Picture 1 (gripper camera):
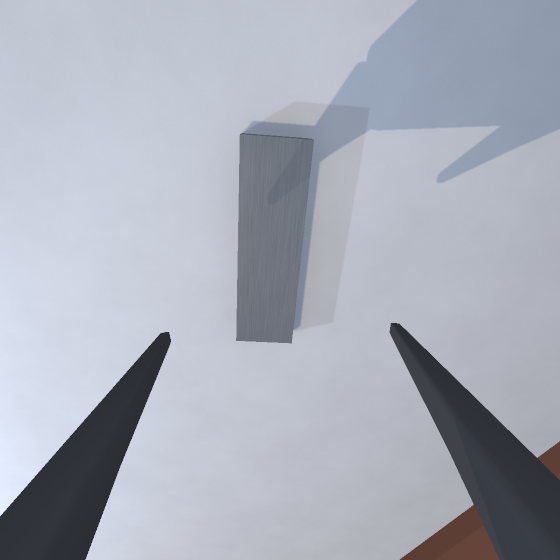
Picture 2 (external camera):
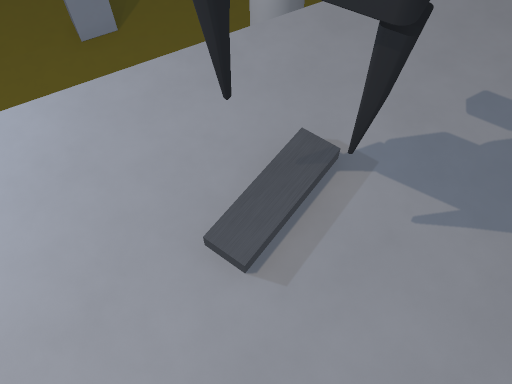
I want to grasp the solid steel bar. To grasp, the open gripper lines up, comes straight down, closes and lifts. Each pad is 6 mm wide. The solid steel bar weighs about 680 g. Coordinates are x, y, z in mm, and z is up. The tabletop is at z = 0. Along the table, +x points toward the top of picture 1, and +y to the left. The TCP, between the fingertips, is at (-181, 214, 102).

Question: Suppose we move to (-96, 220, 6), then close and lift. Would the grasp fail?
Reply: Yes.

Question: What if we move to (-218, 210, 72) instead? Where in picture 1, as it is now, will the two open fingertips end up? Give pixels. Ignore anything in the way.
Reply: (202, 359) and (370, 352)

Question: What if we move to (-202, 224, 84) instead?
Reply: (165, 348) and (350, 341)

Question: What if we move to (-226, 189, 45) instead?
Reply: (244, 341) and (389, 335)

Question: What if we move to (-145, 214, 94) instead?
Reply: (161, 248) and (397, 239)

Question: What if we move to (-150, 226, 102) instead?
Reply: (124, 270) and (369, 260)

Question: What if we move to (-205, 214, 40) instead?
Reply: (203, 308) and (352, 302)

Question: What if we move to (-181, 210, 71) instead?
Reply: (194, 300) and (378, 292)
